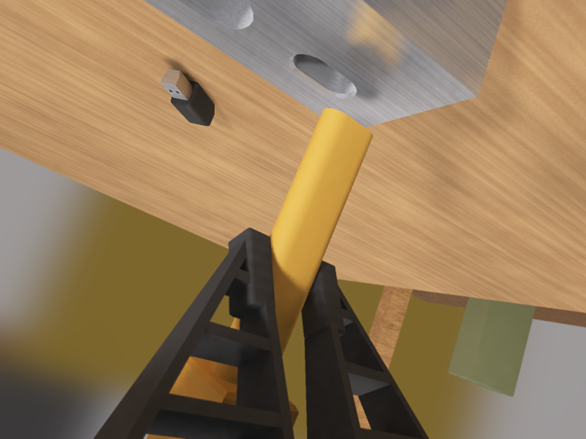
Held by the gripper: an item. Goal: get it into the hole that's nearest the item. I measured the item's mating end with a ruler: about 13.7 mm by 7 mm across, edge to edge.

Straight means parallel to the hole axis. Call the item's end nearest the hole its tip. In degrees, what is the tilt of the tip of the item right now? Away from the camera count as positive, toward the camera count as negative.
-8°

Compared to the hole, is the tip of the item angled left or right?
Right.

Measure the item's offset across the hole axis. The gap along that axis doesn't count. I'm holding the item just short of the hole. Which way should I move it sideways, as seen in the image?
Left.

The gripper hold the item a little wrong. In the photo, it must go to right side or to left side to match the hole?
Left side

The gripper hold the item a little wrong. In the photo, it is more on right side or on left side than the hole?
Right side
